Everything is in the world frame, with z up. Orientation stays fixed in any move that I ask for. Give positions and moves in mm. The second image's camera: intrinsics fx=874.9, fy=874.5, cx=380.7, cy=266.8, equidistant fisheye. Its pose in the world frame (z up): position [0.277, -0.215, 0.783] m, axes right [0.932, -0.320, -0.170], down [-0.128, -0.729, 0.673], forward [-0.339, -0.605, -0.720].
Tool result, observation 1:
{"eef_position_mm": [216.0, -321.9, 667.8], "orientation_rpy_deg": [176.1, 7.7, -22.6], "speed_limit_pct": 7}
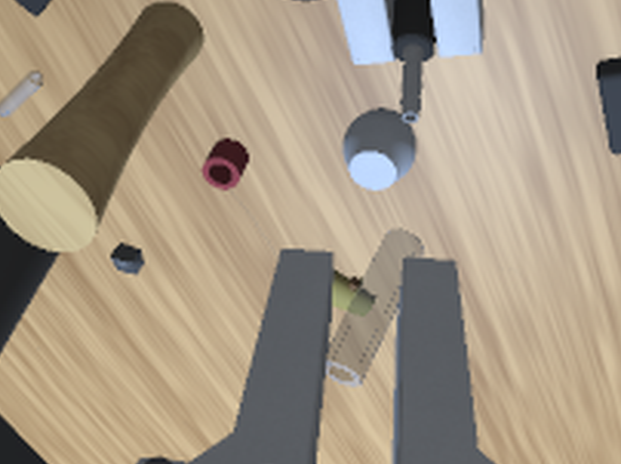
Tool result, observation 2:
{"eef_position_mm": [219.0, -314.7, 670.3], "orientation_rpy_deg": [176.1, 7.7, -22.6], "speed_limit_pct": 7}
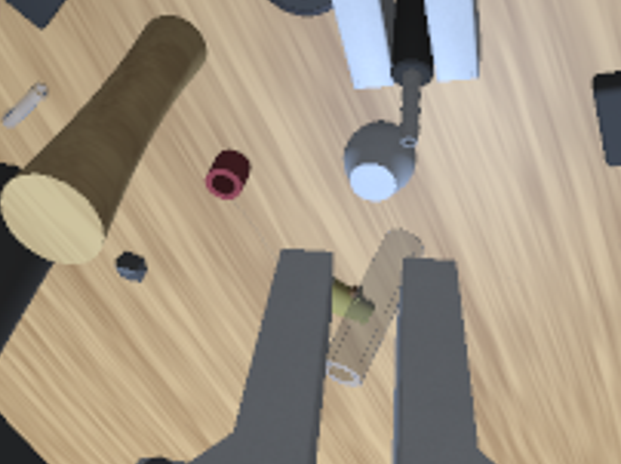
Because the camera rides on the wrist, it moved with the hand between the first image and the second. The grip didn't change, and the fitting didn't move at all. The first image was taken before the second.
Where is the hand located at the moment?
[219.0, -314.7, 670.3]
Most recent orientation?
[176.1, 7.7, -22.6]
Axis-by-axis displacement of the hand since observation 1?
[3.0, 7.2, 2.5]
